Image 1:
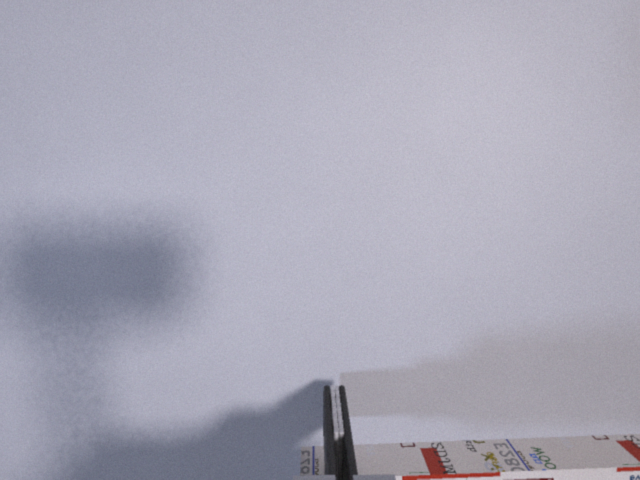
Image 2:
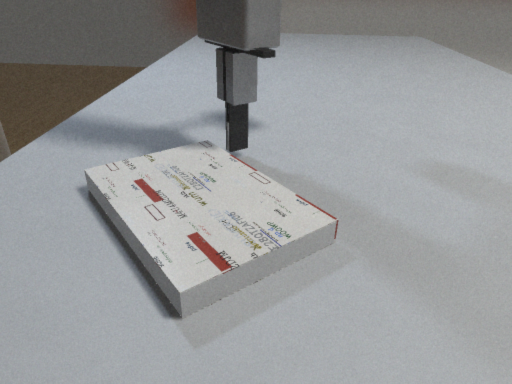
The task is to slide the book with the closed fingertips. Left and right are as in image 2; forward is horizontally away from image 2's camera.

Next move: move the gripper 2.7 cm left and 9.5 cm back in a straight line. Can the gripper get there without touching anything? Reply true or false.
false
